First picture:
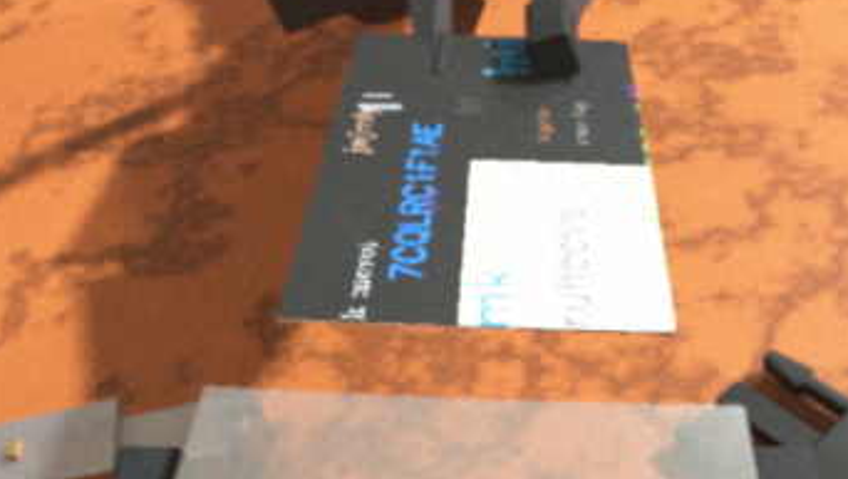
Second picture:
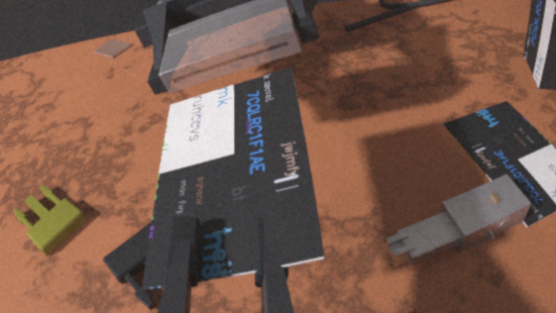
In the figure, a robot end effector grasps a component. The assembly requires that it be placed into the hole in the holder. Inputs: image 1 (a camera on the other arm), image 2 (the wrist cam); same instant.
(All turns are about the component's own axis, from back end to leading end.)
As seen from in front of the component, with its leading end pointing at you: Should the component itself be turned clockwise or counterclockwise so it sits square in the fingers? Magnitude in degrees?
counterclockwise, 21.9°
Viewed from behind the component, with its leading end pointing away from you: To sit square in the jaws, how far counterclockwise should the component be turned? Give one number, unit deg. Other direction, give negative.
-21.9
